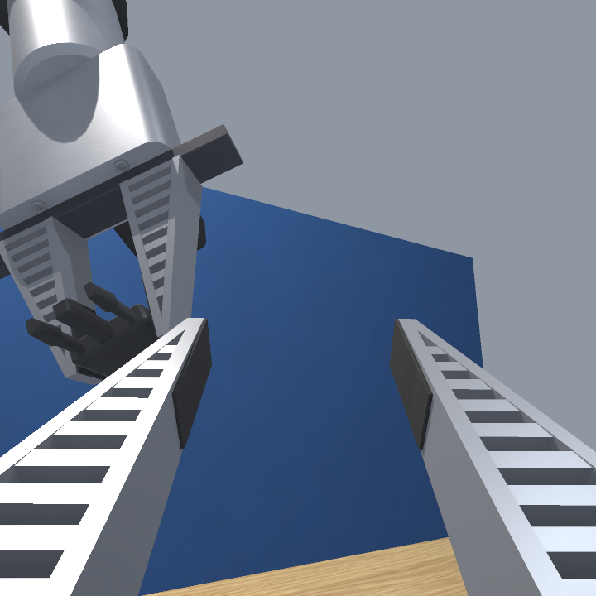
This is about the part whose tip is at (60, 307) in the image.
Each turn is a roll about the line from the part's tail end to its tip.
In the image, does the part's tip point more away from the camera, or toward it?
toward
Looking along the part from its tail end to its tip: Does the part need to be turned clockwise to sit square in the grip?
no
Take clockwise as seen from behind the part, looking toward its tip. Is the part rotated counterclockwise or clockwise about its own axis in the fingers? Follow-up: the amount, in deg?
clockwise, 10 degrees
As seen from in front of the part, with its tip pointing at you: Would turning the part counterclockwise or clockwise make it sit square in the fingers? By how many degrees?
clockwise, 10 degrees
